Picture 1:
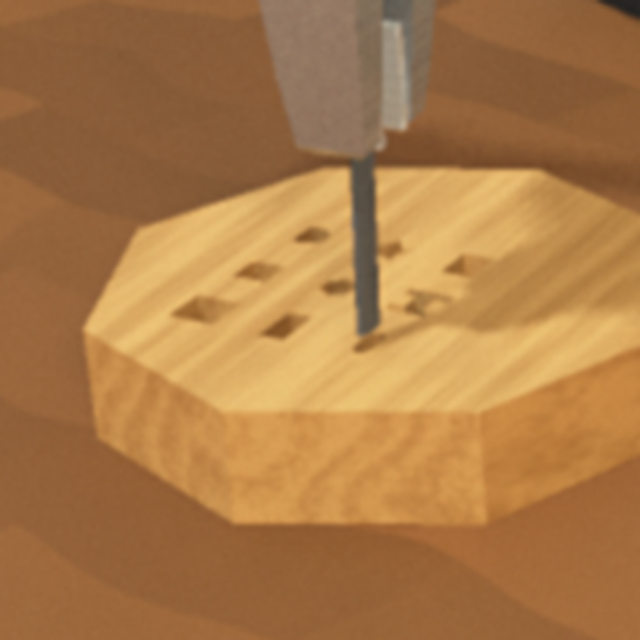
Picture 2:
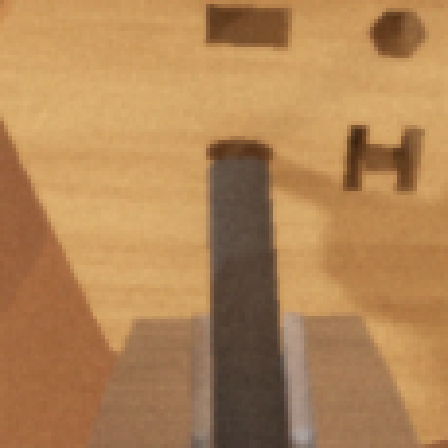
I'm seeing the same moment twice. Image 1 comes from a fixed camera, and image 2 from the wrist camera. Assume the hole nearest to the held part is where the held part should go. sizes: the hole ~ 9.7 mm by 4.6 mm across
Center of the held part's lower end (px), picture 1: (368, 327)
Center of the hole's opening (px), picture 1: (369, 342)
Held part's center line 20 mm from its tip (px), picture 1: (365, 238)
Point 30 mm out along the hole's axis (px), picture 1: (358, 207)
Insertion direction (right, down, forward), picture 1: [-0.02, 0.89, 0.46]
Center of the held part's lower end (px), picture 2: (238, 167)
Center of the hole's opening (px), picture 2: (239, 153)
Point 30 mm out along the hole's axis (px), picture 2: (243, 270)
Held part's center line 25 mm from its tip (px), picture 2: (243, 272)
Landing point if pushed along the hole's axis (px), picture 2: (238, 154)
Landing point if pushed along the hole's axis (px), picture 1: (369, 343)

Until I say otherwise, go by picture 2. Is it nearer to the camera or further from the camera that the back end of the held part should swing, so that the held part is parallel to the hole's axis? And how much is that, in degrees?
2 degrees nearer

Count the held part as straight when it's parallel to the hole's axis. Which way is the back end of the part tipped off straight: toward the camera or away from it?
The back end is tipped away from the camera.

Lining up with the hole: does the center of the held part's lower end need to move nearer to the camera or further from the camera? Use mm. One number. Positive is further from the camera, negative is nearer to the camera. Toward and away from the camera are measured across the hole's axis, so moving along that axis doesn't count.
-0.3

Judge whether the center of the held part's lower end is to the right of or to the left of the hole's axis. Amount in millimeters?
0.2 mm left

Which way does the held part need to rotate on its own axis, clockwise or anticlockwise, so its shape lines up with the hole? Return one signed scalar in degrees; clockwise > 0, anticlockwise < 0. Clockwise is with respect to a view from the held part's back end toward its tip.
4

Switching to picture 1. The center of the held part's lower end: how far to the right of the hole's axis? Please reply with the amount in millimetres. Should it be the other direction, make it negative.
0.1
